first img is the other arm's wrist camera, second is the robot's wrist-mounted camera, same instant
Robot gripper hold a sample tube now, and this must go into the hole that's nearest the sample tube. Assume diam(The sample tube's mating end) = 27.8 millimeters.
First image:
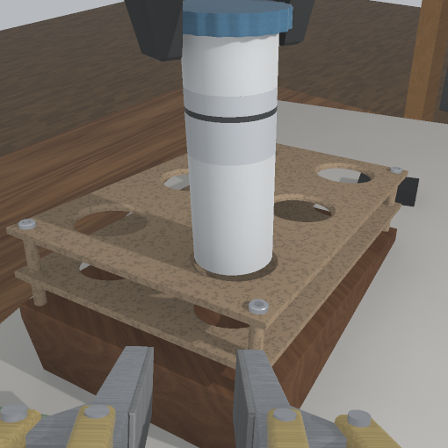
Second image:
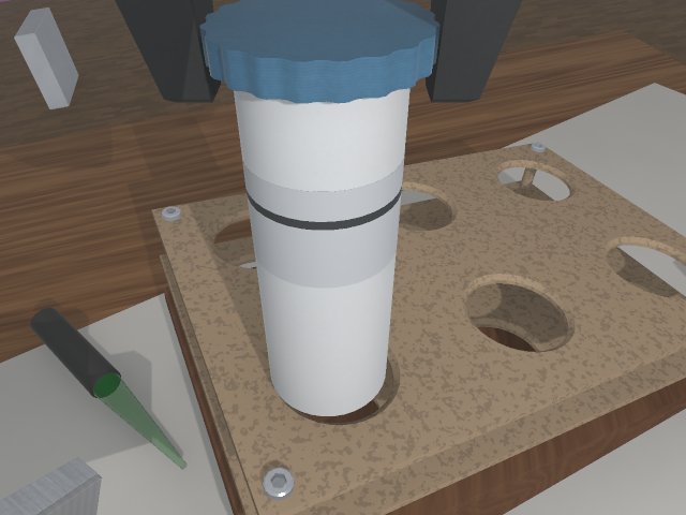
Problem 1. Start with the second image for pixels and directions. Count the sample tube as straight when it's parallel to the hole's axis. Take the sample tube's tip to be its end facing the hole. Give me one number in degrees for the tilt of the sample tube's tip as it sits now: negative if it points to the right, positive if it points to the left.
-4°
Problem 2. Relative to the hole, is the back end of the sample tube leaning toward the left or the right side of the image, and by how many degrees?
Toward the left side, 4 degrees
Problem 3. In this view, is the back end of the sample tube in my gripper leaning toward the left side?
Yes
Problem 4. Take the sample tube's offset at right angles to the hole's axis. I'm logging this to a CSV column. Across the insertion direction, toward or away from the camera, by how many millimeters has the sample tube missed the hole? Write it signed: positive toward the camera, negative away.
2.6
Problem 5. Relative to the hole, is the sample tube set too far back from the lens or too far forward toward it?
Too far forward toward the lens, 2.6 mm.
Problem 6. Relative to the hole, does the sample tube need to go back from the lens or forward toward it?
Back from the lens, 2.6 mm.
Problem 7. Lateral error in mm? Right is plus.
-1.9 mm
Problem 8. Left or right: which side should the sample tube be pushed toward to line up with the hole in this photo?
right
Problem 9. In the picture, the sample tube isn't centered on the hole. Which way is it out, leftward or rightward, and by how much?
Leftward, 1.9 mm
